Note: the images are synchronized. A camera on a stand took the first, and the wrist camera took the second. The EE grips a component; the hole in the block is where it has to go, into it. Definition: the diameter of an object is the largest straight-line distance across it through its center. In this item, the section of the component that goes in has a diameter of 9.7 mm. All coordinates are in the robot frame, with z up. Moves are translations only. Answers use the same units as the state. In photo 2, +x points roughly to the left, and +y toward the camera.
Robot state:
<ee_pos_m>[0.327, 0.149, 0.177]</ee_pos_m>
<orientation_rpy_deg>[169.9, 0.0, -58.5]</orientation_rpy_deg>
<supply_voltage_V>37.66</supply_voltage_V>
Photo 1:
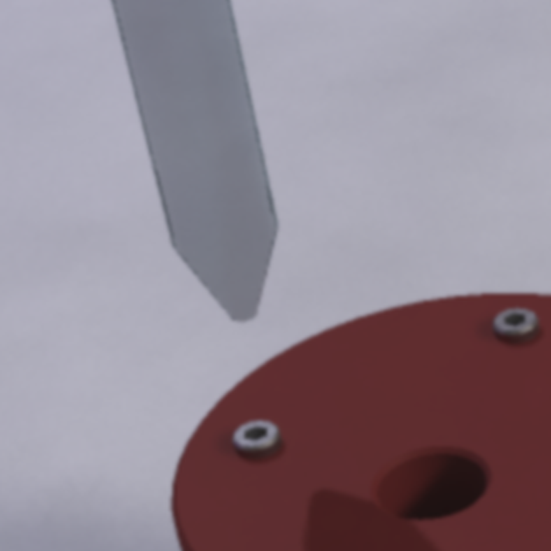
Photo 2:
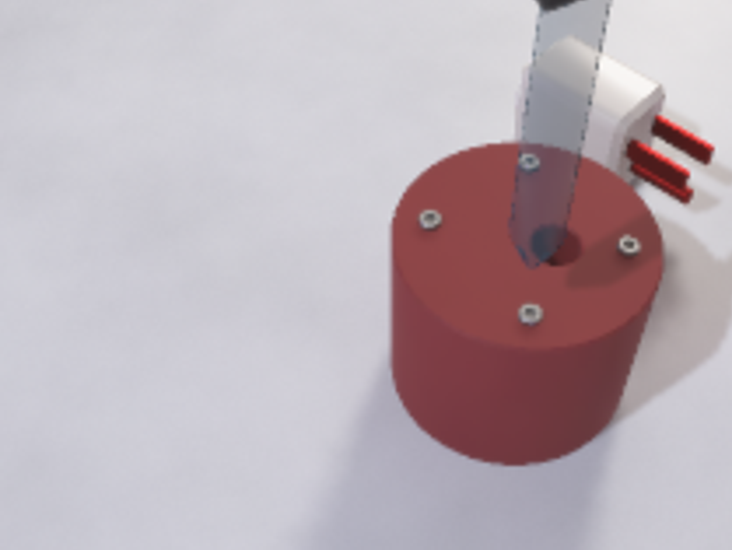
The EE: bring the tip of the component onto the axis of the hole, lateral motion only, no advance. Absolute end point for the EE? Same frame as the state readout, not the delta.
[0.321, 0.131, 0.177]

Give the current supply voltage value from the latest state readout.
37.66 V
